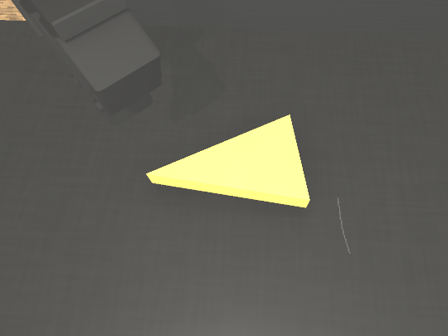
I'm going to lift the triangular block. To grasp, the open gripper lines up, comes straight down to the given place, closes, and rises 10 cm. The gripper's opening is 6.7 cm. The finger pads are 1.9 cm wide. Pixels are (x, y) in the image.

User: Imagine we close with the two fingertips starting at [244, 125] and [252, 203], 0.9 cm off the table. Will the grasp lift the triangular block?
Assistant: Yes
